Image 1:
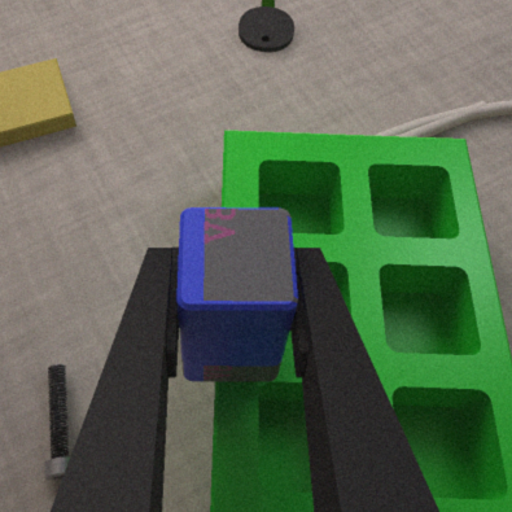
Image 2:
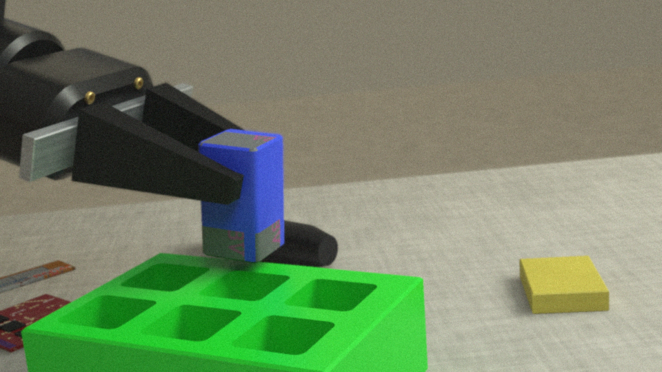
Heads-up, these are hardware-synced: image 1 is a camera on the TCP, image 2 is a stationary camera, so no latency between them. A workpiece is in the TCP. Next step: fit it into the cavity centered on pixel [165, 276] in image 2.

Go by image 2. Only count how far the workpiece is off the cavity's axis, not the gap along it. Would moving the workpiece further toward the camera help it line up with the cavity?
Yes

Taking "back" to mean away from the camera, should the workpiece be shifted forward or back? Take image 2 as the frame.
forward

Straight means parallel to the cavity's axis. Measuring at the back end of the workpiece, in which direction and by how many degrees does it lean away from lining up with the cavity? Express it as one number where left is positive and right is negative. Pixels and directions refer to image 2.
-4°

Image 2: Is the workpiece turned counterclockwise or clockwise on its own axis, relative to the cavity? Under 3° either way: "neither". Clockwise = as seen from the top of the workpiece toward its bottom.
neither

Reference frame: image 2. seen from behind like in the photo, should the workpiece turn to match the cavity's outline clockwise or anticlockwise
clockwise

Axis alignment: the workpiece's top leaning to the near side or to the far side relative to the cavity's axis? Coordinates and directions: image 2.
Near side

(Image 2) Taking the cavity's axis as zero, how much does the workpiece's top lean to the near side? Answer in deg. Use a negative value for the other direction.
3

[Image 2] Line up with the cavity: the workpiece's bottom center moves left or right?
Left
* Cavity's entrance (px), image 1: [309, 435]
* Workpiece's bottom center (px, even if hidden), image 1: [229, 336]
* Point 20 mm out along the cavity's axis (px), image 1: [321, 420]
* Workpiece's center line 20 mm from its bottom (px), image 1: [232, 305]
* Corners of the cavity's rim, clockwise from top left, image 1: [258, 380], [357, 384], [365, 495], [258, 490]
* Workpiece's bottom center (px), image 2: [244, 249]
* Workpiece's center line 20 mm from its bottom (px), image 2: [242, 203]
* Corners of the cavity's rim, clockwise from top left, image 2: [116, 285], [157, 262], [213, 268], [174, 292]
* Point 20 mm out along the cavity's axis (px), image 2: [159, 229]
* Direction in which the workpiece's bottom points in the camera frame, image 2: [0.00, 0.96, 0.30]
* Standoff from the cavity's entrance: 6.0 mm
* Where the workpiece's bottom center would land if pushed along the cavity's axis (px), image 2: [245, 263]
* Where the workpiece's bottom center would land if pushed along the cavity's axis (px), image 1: [229, 342]

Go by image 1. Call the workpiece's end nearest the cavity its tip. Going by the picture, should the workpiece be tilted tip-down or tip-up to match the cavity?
tip-up

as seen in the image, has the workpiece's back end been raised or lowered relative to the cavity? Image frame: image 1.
it's been raised.
